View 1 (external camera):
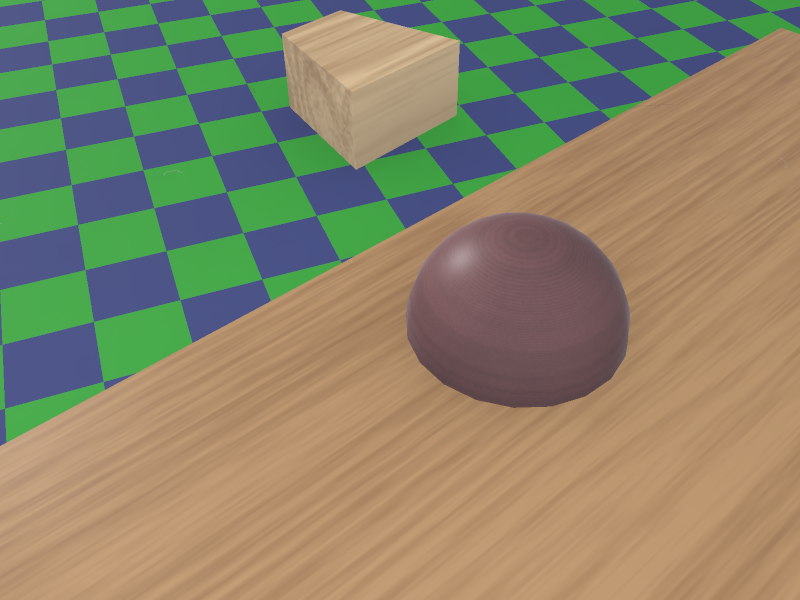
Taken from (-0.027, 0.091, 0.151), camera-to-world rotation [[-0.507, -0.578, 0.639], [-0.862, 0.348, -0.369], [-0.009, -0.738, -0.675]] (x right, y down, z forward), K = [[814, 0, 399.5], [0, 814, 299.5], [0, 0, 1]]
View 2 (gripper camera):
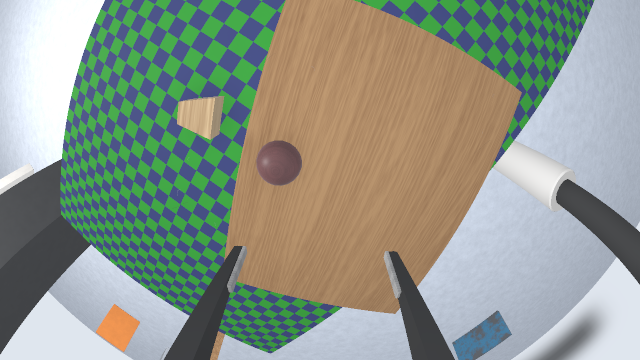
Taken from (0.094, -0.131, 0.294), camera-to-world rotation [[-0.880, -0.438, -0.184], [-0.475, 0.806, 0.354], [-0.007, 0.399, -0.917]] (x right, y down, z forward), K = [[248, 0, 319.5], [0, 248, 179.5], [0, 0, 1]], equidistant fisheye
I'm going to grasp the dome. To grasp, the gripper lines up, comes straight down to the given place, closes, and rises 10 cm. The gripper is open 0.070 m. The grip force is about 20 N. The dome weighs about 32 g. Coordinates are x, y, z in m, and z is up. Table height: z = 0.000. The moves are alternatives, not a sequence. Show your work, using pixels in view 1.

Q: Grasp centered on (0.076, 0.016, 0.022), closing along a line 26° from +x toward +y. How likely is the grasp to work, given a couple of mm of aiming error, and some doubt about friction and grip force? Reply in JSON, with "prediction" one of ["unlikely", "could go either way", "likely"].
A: Open fingertips: (331, 289) and (605, 411)
Their height above the table: 0.022 m
Way in: clear.
Between the pads: nothing. They close 0.012 m to the side of it.
Answer: {"prediction": "unlikely"}

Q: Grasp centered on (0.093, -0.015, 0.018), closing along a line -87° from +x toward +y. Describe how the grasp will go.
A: Open fingertips: (409, 321) and (623, 220)
Their height above the table: 0.018 m
Way in: clear.
The fingers overlap it by 0.011 m from their tips.
They meet a corner or a slope.
That's too steep for friction to hold.
Answer: It slips out of the fingers as they lift.
